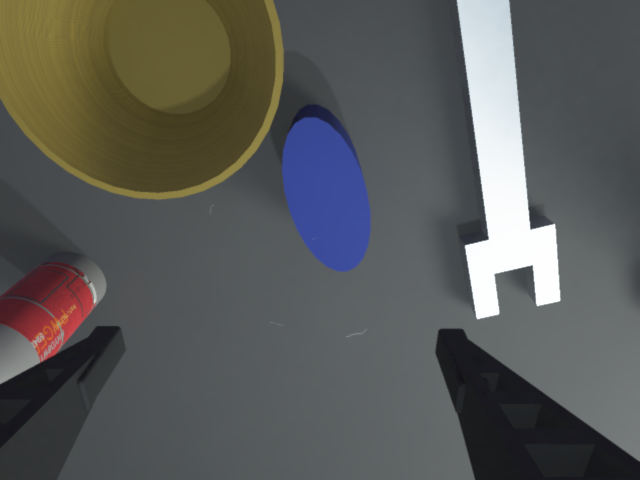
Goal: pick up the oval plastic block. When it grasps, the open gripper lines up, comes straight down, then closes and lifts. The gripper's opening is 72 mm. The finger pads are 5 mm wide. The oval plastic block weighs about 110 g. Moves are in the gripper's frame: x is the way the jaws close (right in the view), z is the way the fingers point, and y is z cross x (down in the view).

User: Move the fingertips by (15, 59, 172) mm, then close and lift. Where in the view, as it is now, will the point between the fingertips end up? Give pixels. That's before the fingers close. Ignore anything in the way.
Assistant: (331, 245)

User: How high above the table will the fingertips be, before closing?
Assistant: 9 mm

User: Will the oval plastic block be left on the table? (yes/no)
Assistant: yes
